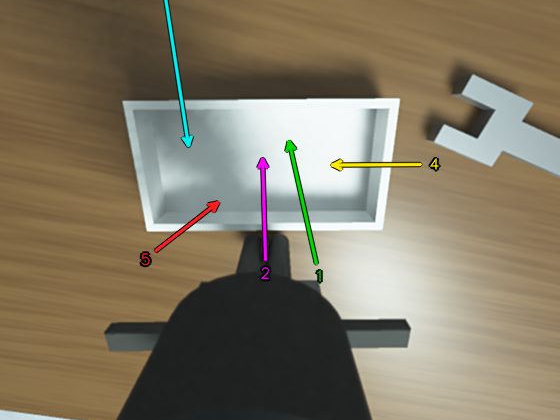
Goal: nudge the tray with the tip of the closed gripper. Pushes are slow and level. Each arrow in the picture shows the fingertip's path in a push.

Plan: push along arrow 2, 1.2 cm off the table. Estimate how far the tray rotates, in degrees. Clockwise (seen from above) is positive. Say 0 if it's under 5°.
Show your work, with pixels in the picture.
The push goes from (265, 259) to (262, 159).
In the picture, it goes mostly up.
The center of mass is at (264, 164).
The push's line passes through the center of mass.
Pushing up, through the center of mass, slides it with almost no turn.
Answer: 0
